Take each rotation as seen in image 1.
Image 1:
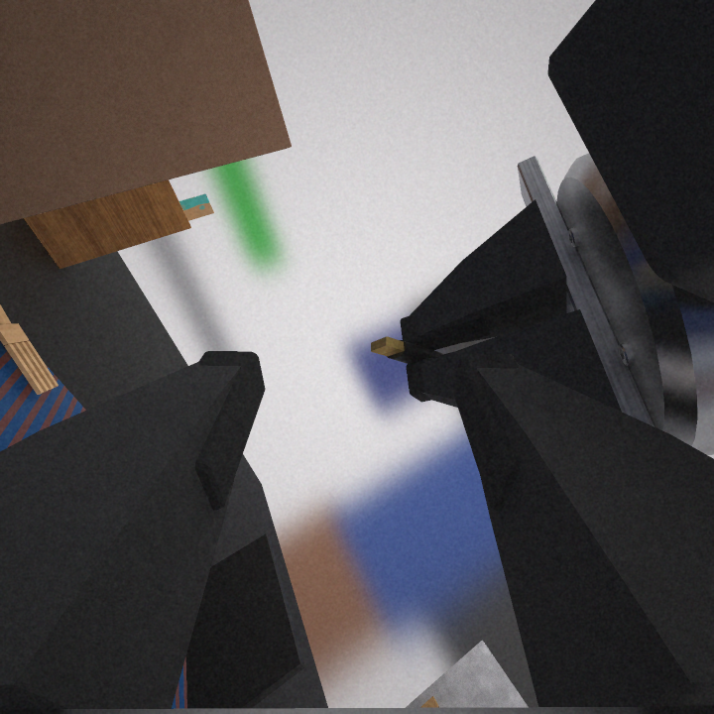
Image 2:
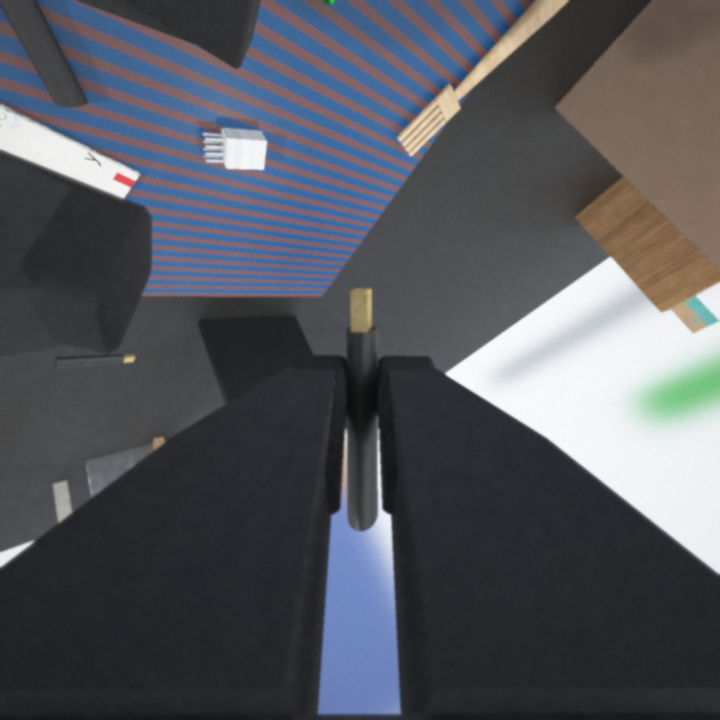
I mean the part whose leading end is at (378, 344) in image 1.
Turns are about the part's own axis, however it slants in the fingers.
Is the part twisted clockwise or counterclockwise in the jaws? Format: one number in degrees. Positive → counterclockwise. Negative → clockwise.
-7
